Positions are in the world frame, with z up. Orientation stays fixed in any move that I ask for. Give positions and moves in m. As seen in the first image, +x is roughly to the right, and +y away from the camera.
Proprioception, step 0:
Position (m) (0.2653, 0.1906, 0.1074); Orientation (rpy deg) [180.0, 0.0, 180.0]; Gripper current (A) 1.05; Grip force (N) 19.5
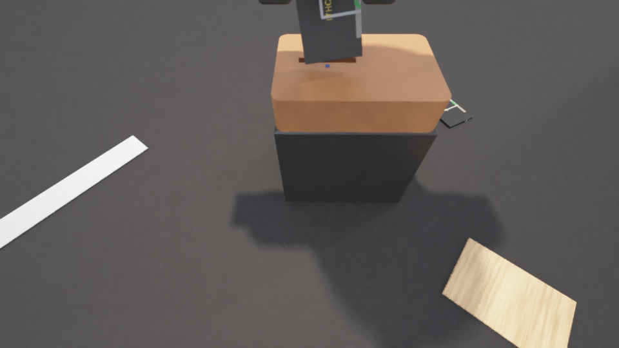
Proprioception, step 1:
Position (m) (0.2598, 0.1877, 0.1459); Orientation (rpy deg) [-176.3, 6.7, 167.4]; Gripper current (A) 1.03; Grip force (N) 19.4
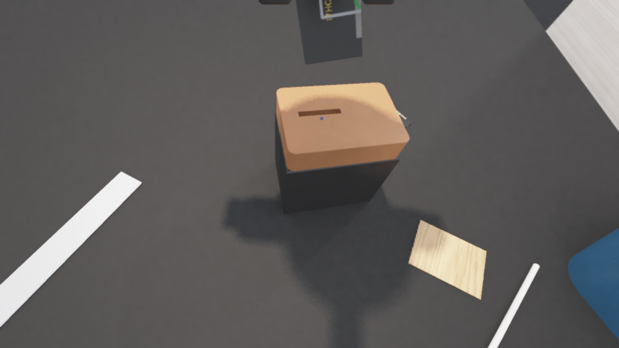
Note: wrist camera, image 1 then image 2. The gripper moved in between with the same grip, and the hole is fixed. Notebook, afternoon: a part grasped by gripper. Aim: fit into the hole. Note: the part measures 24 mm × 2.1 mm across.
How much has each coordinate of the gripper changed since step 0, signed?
(-0.0055, -0.0029, 0.0385)

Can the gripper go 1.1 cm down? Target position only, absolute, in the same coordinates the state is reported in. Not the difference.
(0.2598, 0.1877, 0.1349)
